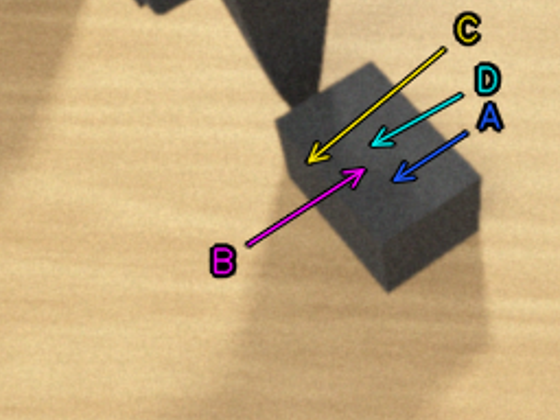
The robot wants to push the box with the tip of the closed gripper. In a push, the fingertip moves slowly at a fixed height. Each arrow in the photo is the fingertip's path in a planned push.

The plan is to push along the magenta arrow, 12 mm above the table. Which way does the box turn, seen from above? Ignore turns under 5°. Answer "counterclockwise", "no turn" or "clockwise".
clockwise

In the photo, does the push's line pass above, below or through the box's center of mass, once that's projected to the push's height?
Above it

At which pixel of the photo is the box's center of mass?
(379, 176)
